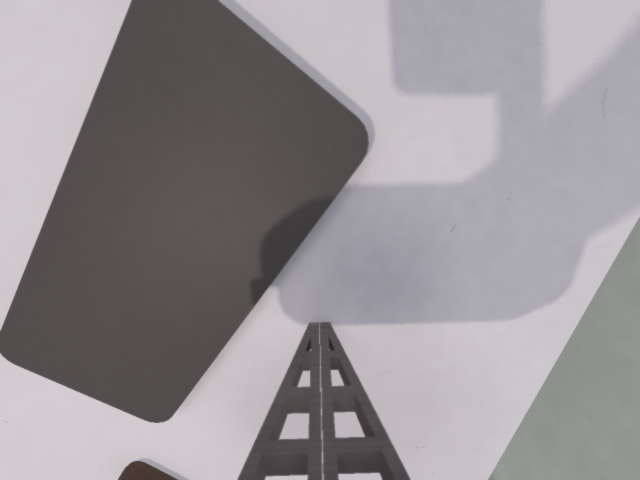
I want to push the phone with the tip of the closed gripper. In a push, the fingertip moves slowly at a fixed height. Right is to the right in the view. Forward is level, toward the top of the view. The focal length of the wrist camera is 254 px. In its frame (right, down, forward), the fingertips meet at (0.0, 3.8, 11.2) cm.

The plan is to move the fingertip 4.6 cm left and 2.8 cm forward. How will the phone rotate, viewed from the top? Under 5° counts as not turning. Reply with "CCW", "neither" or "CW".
neither

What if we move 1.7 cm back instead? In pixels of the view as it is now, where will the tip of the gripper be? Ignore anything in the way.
(319, 357)

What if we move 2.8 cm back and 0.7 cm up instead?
(319, 388)

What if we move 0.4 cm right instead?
(327, 326)
